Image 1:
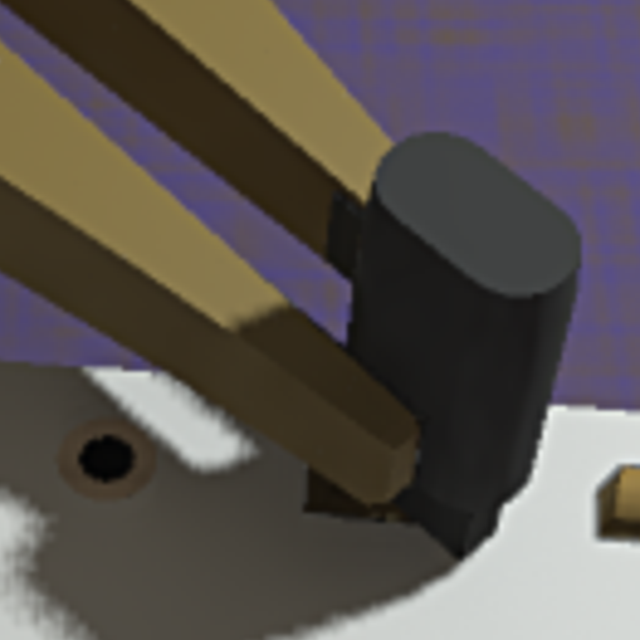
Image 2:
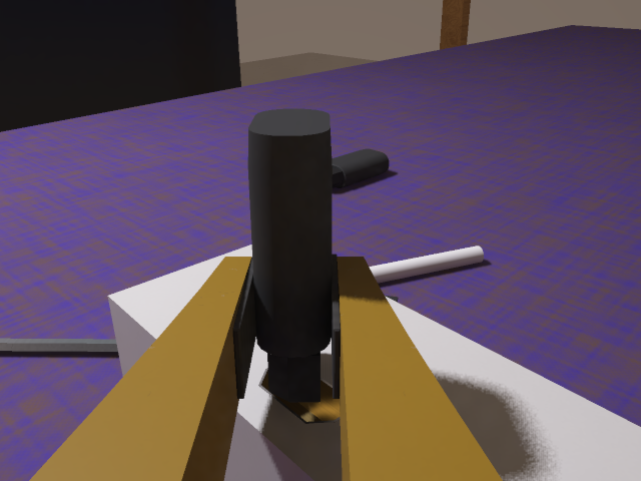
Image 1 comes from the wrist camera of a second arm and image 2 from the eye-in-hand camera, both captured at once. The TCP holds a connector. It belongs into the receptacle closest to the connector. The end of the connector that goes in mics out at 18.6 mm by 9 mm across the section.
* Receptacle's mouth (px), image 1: (394, 483)
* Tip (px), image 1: (424, 481)
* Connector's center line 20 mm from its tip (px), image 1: (445, 373)
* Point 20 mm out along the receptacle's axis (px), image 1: (408, 370)
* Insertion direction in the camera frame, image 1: [0.01, 0.70, 0.72]
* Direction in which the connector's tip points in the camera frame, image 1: [-0.01, 0.67, 0.75]
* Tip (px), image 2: (296, 371)
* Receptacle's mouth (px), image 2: (302, 391)
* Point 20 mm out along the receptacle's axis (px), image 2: (299, 296)
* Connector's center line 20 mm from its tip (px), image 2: (294, 273)
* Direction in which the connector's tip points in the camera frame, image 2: [0.00, 0.92, 0.39]
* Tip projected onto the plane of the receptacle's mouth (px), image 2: (296, 381)
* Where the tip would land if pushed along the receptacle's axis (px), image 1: (422, 493)
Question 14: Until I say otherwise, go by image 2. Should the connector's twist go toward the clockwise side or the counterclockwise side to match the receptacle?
counterclockwise
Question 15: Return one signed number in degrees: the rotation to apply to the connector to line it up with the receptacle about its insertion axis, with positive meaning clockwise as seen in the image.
-41
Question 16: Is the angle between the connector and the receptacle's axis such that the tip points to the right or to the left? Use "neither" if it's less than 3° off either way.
neither
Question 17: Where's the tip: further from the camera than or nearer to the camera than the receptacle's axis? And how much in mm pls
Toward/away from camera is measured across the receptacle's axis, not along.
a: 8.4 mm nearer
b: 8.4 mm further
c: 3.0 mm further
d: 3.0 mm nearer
c
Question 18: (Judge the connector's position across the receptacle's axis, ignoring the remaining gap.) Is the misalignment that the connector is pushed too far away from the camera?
Yes
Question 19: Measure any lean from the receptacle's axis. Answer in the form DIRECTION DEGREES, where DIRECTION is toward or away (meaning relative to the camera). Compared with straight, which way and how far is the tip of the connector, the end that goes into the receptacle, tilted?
toward 3
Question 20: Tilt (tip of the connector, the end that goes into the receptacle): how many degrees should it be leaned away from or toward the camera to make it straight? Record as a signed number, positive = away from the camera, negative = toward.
3°
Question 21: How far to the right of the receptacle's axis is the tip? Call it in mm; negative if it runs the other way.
-1.1
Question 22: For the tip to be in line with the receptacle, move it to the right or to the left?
Right
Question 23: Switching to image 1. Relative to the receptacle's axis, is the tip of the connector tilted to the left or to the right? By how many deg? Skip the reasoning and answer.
Left, 2°
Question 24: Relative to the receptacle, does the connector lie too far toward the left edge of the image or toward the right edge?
It lies too far toward the right edge.
